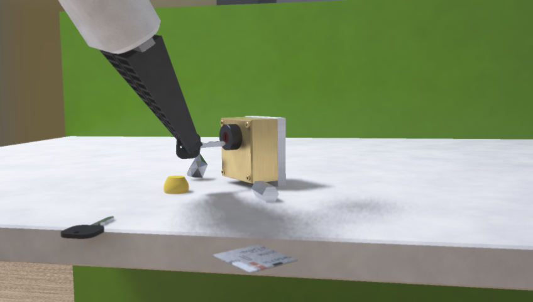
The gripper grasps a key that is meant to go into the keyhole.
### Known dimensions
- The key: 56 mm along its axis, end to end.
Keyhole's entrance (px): (225, 137)
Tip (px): (224, 143)
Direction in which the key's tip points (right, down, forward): [0.79, -0.07, 0.60]
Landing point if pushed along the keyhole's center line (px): (227, 142)
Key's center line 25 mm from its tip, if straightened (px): (203, 144)
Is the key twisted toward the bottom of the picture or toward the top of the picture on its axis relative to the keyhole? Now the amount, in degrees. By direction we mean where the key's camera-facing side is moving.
Unclear from this view: probably between 43° up and 36° down. A closer look or another angle would help.
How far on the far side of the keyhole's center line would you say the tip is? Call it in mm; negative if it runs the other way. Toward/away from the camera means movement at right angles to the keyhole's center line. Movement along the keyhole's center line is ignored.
-3
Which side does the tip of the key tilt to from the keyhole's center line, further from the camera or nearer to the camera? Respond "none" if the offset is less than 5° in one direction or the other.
none
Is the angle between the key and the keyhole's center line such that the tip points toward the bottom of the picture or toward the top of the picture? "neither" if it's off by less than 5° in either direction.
neither
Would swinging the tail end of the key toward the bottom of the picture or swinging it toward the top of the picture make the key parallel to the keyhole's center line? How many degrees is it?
0°
